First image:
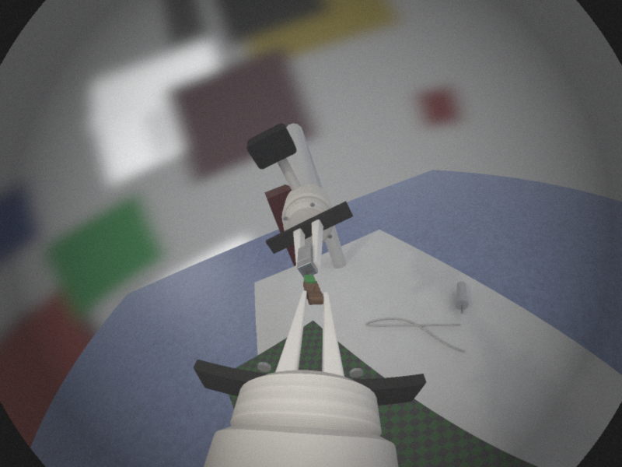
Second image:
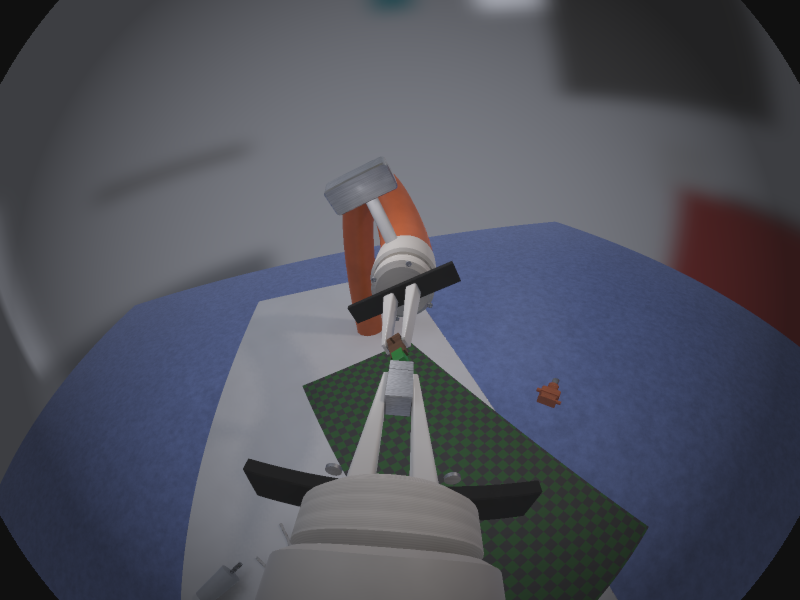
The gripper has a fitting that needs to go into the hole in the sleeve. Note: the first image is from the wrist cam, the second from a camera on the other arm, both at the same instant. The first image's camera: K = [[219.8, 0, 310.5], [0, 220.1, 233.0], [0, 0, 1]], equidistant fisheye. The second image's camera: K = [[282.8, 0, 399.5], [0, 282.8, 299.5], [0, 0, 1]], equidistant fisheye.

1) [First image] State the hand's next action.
Swing the fitting's back end 11° left and 7° away from the camera, pivoting on its tip. Turn it 35° counterclockwise, as seen from its back end. Move the fitting 1 mm left and 1 mm toward the camera. Then guide it straight in.
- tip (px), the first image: [308, 278]
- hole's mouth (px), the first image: [307, 270]
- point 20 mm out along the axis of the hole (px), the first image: [307, 287]
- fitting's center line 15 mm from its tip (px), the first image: [312, 289]
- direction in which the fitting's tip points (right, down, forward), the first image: [-0.20, -0.35, 0.91]
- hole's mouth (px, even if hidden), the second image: [401, 370]
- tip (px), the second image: [401, 363]
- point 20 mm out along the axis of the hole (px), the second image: [403, 351]
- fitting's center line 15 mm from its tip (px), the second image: [397, 349]
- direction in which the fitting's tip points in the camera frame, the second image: [0.17, 0.37, -0.91]
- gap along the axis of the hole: 9 mm
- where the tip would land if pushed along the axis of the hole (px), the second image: [401, 371]
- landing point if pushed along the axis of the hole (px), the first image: [308, 271]
